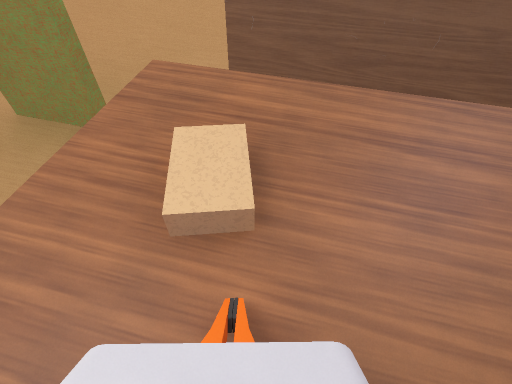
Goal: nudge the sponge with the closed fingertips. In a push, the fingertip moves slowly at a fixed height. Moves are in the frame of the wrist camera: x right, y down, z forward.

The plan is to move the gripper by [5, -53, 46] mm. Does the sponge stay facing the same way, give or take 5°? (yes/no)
no

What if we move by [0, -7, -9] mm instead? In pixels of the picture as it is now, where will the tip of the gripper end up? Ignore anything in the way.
[233, 297]

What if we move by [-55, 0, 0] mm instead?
[139, 304]
